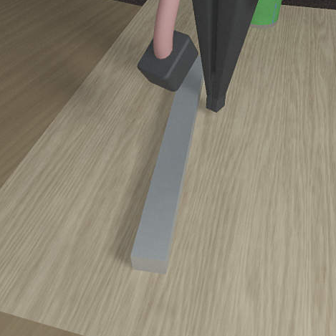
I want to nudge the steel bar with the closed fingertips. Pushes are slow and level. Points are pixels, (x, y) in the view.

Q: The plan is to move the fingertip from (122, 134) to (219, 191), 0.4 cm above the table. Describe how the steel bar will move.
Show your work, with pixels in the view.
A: In the view, it goes mostly right.
The center of mass is at (178, 136). Projected to the push's height, it's at (178, 141).
The push's line passes below the center of mass.
Pushing right, below the center of mass, turns it counterclockwise.
Answer: It slides, and turns counterclockwise by about 25° (seen from above).
